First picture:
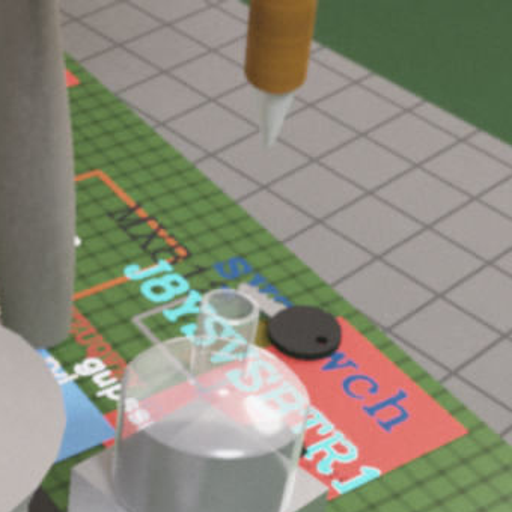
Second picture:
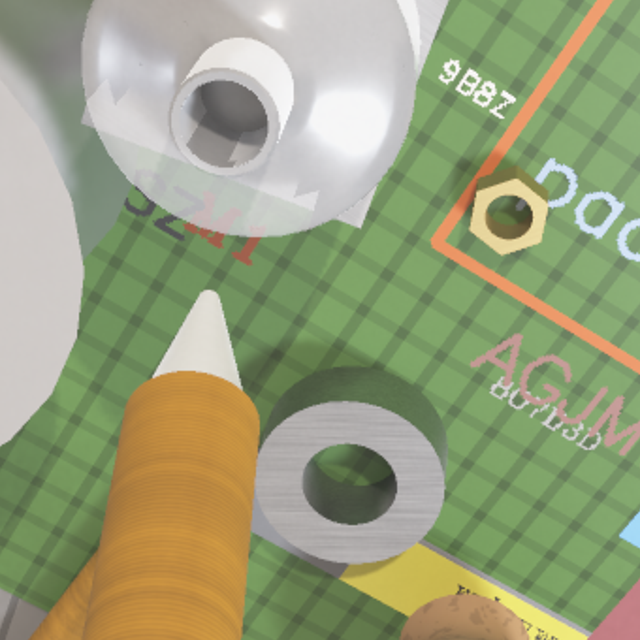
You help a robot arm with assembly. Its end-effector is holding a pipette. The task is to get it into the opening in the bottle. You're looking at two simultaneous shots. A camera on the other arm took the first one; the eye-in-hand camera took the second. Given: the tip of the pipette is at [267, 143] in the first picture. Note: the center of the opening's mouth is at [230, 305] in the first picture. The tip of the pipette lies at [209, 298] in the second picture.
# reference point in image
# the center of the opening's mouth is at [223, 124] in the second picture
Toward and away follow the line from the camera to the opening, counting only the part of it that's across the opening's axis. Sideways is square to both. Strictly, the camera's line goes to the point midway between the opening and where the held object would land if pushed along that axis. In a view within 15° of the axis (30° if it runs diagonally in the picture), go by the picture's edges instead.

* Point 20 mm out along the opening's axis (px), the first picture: [243, 224]
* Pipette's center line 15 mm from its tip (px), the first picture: [274, 82]
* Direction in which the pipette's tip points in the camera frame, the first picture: [-0.05, 0.55, 0.84]
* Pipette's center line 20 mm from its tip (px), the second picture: [189, 443]
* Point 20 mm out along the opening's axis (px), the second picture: [198, 172]
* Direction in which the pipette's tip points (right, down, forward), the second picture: [-0.04, -0.66, 0.75]
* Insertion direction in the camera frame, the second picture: [0.00, -0.42, 0.91]
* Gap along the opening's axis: 42.2 mm
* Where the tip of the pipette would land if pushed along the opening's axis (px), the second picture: [260, 172]
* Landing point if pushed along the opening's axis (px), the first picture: [237, 324]
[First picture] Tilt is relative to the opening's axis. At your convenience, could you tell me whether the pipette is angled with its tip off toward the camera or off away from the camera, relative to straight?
Away
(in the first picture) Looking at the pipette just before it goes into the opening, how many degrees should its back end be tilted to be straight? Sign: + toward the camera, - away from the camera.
-16°
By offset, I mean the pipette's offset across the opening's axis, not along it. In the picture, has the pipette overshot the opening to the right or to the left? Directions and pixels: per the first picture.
It has overshot to the right.
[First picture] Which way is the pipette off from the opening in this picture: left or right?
right
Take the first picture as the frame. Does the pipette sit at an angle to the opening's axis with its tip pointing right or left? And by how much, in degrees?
Right, 3°
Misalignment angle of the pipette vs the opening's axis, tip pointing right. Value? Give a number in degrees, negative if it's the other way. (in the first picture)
3
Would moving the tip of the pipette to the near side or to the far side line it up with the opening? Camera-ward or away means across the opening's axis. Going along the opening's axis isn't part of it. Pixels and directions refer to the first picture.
Far side
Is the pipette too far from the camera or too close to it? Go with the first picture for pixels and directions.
Too close to the camera, by 6.5 mm.
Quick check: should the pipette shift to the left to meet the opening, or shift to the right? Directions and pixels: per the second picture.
It should shift to the left.
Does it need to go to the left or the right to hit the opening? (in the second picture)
left
